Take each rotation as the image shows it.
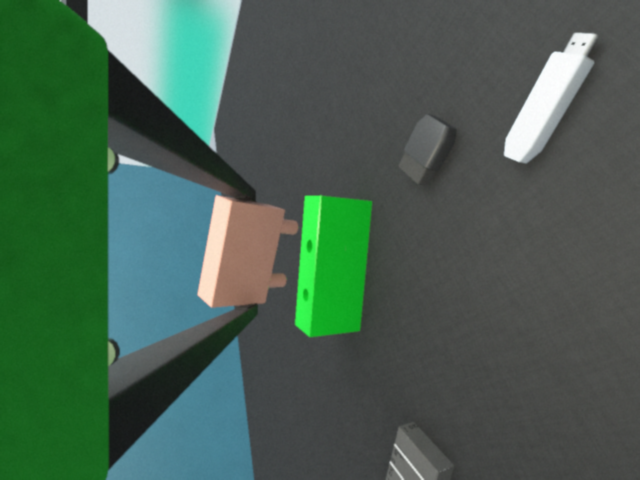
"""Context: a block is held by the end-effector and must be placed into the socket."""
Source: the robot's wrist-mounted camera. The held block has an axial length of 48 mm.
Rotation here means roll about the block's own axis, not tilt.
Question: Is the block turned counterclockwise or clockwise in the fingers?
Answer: clockwise
